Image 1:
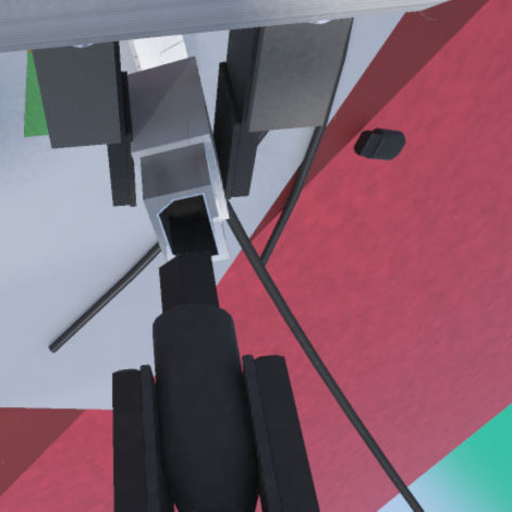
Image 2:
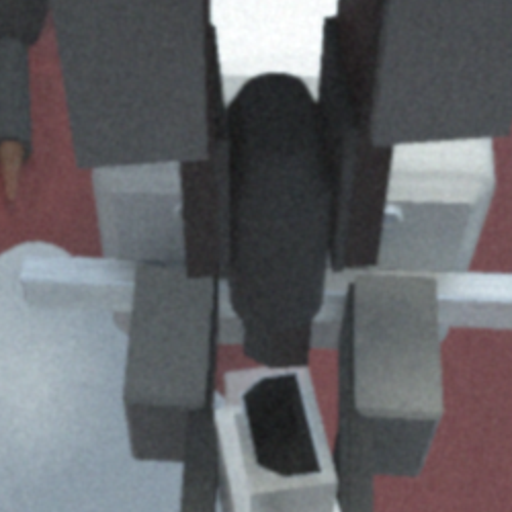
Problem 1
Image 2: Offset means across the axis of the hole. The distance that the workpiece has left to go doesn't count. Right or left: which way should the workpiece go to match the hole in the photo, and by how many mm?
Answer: Right, 1.8 mm
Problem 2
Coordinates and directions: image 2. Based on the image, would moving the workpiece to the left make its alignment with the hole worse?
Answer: Yes
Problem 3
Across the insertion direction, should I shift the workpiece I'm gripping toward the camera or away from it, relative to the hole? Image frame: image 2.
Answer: I should shift it toward the camera.
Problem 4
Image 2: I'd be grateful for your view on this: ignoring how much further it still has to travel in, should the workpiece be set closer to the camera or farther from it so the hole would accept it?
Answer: closer
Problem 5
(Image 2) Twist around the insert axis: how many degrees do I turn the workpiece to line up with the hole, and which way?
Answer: 6°, counterclockwise
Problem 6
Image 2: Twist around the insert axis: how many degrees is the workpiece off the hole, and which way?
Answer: 6°, clockwise
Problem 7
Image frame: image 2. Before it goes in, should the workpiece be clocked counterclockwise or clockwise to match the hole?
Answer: counterclockwise
